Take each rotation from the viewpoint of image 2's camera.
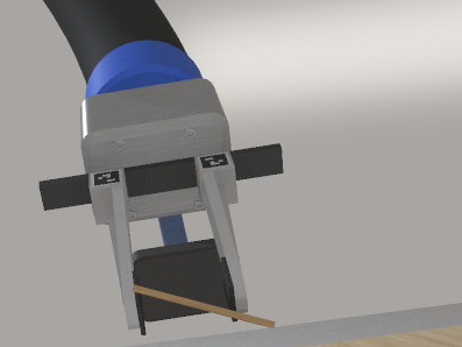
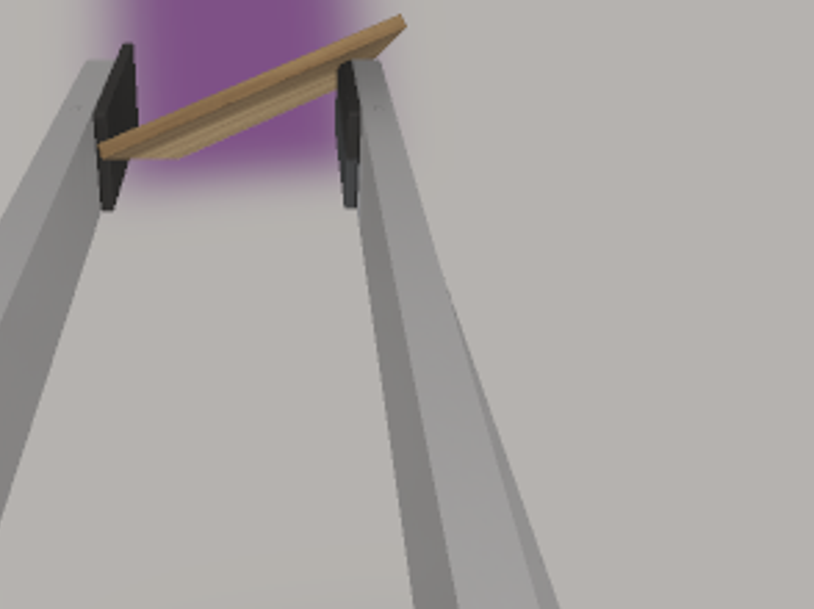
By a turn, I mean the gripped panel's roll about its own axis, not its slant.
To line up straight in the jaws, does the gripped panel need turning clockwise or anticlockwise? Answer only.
Clockwise

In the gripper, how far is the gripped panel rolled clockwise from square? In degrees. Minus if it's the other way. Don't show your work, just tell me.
-23

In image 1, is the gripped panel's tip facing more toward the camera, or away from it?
Toward
